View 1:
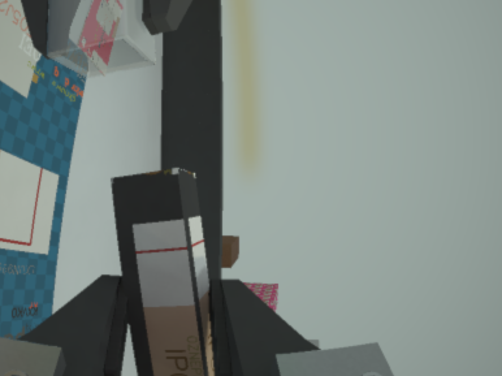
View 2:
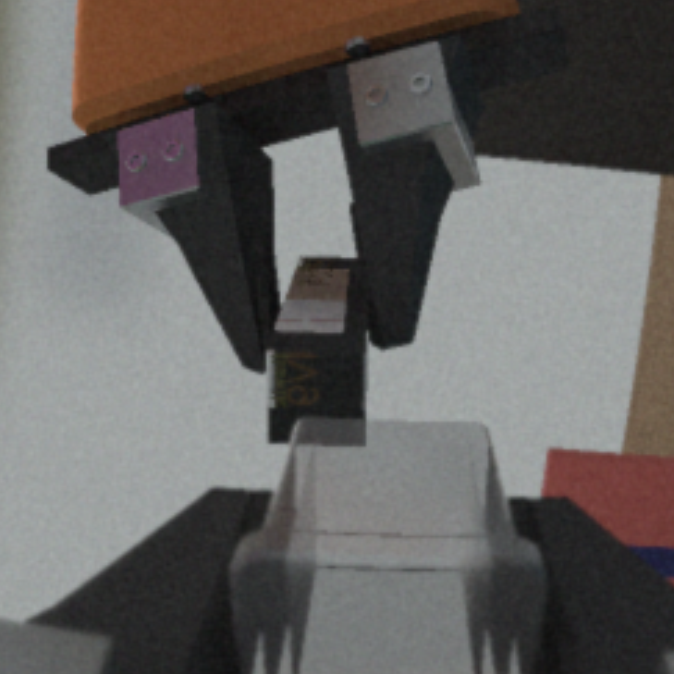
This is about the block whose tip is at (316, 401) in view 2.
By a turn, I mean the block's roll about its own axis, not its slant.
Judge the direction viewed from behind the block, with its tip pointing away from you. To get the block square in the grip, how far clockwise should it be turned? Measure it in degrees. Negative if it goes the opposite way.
+17.2

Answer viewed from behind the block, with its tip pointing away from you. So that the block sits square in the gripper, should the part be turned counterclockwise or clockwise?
clockwise

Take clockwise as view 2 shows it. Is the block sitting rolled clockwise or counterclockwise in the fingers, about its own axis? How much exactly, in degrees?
17.2 degrees clockwise
